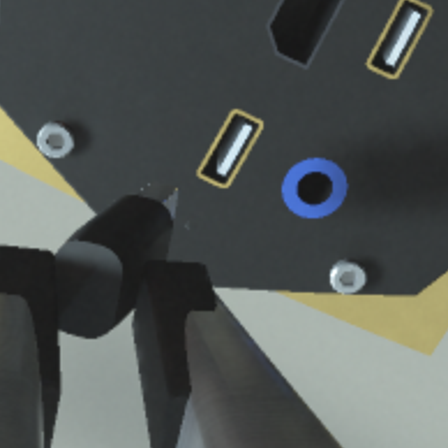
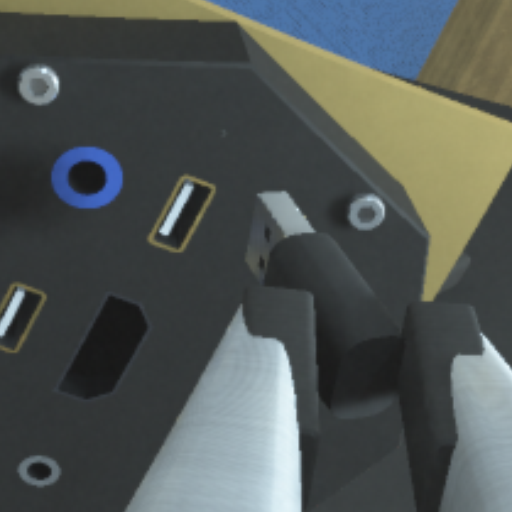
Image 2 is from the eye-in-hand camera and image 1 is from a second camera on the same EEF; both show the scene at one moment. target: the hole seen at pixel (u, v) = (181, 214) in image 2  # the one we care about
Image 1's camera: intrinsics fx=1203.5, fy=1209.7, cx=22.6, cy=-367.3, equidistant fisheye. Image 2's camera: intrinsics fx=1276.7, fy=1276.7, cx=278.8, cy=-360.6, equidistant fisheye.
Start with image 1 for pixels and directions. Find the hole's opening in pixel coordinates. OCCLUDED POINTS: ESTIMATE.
(230, 149)
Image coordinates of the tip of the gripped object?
(159, 219)
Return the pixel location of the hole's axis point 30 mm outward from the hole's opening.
(231, 216)
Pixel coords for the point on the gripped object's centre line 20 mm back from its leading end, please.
(120, 256)
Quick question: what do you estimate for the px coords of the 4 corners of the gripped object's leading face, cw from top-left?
(151, 180), (180, 186), (166, 258), (138, 251)
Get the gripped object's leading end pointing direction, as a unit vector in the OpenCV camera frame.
[0.37, 0.20, 0.91]
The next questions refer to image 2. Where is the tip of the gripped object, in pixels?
(265, 225)
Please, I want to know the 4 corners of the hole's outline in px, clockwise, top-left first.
(184, 177), (212, 188), (179, 250), (151, 239)
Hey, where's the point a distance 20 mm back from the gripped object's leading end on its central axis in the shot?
(319, 306)
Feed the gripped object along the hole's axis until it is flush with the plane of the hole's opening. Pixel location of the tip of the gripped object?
(250, 175)
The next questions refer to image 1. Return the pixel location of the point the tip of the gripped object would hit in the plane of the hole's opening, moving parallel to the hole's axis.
(164, 183)
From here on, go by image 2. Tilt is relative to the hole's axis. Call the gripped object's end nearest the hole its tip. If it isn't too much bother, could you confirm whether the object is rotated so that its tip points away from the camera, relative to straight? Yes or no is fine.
No
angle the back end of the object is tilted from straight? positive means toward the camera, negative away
-8°
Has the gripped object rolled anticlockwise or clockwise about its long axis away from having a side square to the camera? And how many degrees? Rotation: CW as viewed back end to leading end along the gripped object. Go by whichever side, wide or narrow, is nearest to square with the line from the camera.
35 deg clockwise
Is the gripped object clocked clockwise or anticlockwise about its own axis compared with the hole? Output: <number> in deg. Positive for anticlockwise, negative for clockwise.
19
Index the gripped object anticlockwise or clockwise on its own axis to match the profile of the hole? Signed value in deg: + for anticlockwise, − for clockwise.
-19
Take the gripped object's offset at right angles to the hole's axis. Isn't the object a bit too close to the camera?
Yes
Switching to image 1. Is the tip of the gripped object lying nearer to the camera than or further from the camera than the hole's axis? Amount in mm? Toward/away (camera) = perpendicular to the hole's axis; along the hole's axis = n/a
7 mm further
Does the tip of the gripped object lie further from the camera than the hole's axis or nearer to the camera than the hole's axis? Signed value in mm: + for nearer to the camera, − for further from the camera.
-7
